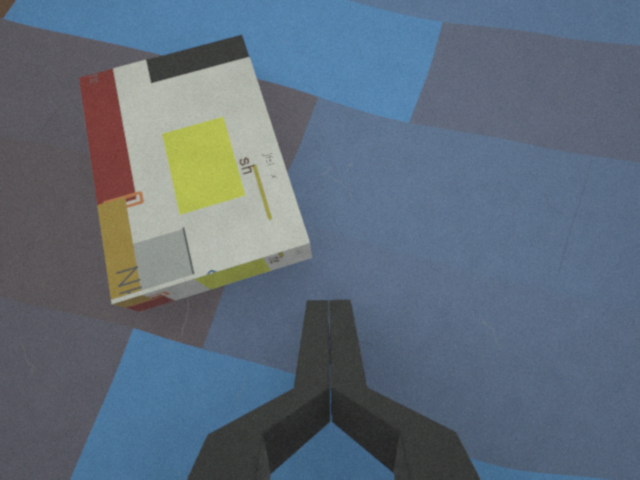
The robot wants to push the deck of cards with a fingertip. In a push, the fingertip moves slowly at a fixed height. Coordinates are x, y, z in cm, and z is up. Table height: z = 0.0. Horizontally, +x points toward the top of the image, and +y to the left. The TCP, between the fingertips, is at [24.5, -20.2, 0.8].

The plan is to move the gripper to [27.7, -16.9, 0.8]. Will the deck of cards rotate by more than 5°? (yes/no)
no

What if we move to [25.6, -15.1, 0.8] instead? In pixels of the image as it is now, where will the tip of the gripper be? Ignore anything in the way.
[167, 282]
